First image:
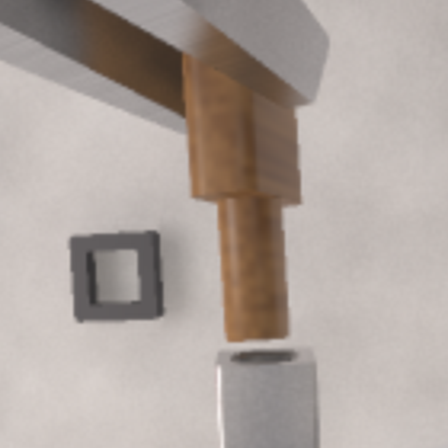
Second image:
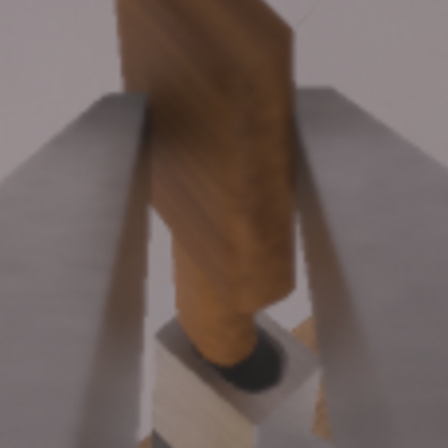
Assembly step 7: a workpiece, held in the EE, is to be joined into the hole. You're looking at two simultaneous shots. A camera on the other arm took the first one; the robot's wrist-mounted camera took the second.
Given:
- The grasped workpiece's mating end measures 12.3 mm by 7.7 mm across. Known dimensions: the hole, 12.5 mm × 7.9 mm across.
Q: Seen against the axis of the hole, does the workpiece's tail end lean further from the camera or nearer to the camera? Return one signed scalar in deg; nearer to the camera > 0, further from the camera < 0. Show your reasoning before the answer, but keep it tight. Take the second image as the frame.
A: Tip at [216, 328]
50 mm back along its center line: [199, 31]
If it were straight, that would be at [236, 47]
The difference has a component of 13.3 px further from the camera
At about 6.34 px/mm, that's 13.3 / 6.34 = 2.1 mm
Its tail end leans asin(2.1 / 50) = 2° that way, so its tip points nearer to the camera
=> -2
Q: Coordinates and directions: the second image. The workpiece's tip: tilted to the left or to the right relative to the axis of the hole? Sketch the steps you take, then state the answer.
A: Tip at [216, 328]
50 mm back along its center line: [199, 31]
If it were straight, that would be at [236, 47]
The difference has a component of 38.9 px to the left
At about 9.23 px/mm, that's 38.9 / 9.23 = 4.2 mm
Its tail end leans asin(4.2 / 50) = 5° that way, so its tip points to the right
=> Right
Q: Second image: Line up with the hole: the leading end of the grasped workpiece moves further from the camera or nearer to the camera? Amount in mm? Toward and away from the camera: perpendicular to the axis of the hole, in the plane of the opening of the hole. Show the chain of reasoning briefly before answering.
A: The second image: tip at [216, 328], hole at [237, 348]
The first image: tip at [258, 339], hole at [265, 356]
Let g be the gap along the axis, d the offset away from the second image's camera, and s the offset to the right in the second image
s ≈ -3.0 mm
In the second image it looks 2.1 mm out along the axis: 0.57 g + 0.82 d + 0.01 s = 2.1
In the first image it looks 2.3 mm out along the axis: 0.99 g + 0.08 d - 0.1 s = 2.3
Solving: g = 1.9 mm, d = 1.3 mm
=> 1.3 mm nearer
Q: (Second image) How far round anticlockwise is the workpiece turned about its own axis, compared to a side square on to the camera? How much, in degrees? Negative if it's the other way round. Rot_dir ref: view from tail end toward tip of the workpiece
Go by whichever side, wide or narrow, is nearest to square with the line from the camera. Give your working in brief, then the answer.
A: Across its tip, its midline runs from [191, 340] to [240, 316]
Square to the camera, that would run from [187, 329] to [244, 327]
So it's rolled about 29° anticlockwise
=> +29
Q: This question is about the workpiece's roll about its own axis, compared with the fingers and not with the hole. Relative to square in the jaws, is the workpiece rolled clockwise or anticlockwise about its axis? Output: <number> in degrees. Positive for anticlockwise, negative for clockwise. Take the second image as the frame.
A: +29
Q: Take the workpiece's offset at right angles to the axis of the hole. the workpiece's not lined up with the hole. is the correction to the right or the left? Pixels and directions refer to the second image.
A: to the right
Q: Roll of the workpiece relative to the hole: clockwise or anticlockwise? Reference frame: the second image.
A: Clockwise
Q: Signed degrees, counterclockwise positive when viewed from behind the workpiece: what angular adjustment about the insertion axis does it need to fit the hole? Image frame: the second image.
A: +16
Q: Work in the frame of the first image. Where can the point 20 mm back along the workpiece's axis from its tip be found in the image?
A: [249, 196]
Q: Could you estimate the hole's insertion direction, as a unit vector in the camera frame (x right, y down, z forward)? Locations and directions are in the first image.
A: [0.05, 0.99, 0.09]
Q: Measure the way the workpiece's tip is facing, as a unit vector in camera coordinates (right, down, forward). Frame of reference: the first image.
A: [0.06, 1.00, 0.00]
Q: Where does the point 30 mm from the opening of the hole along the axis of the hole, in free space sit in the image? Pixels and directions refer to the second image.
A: [251, 193]
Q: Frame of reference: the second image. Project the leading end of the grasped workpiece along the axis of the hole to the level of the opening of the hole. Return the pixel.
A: [215, 337]
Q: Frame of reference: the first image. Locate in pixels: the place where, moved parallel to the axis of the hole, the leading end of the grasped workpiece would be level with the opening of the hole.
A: [259, 353]
